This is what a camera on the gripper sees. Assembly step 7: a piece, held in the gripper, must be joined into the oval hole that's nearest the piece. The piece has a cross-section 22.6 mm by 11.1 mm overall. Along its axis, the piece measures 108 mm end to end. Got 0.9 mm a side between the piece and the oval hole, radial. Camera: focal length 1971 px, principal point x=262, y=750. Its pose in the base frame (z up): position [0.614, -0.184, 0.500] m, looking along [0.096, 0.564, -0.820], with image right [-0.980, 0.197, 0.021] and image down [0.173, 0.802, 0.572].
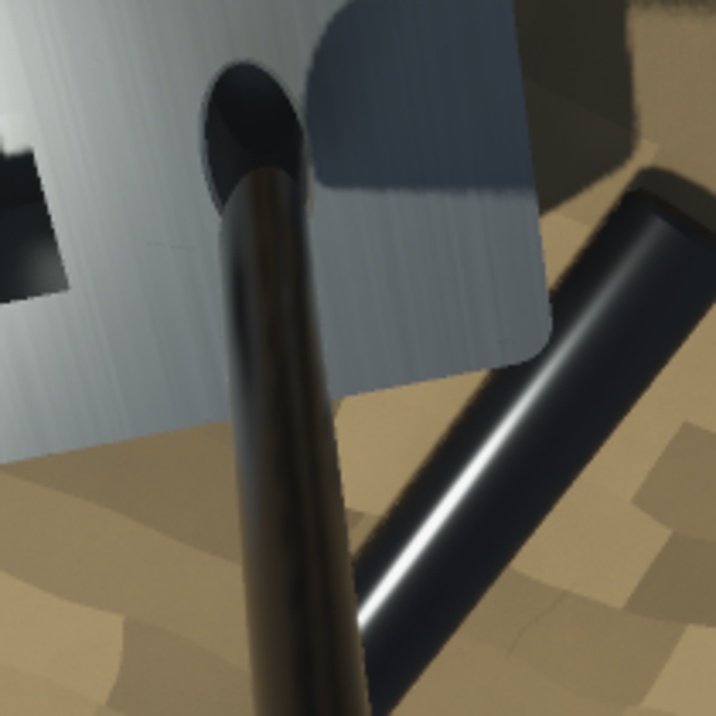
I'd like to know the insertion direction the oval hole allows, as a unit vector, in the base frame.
[0.00, 0.00, -1.00]

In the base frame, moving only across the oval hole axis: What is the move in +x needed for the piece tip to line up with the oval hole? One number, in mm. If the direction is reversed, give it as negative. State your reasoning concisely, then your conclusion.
Move right ≈ -0.2 mm, along [-0.99, 0.14, 0.00]
Move away from the camera ≈ -0.7 mm, along [0.14, 0.99, 0.00]
x: -0.2 × -0.99 + -0.7 × 0.14 = 0.1 mm
Answer: 0.1

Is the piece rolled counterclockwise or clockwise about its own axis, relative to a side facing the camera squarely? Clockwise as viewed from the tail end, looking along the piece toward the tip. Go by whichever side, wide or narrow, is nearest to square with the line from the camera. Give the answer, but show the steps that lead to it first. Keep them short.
Across its tip, its midline runs from x=225, y=242 to x=301, y=241
Square to the camera, that would run from x=226, y=245 to x=301, y=237
So it's rolled about 6° clockwise
Answer: clockwise

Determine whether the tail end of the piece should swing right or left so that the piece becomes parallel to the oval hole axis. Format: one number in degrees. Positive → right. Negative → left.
-1

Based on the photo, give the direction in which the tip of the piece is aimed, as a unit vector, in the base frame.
[-0.02, -0.30, -0.95]

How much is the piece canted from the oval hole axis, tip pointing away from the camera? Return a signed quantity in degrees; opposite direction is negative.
-18

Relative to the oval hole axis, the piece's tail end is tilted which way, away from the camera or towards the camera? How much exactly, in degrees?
away, 18 degrees

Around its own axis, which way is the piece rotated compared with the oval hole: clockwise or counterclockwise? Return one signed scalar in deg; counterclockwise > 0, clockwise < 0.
-12

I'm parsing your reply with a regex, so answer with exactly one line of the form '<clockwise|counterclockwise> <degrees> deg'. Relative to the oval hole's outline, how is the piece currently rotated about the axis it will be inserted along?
clockwise 12 deg
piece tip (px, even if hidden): x=263, y=241
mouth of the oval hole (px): x=257, y=159
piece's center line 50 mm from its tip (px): x=294, y=547
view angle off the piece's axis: 38 degrees
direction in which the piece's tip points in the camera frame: [-0.06, -0.79, 0.61]
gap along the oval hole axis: 28.0 mm
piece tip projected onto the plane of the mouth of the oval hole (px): x=259, y=164
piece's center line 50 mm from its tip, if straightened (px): x=274, y=425
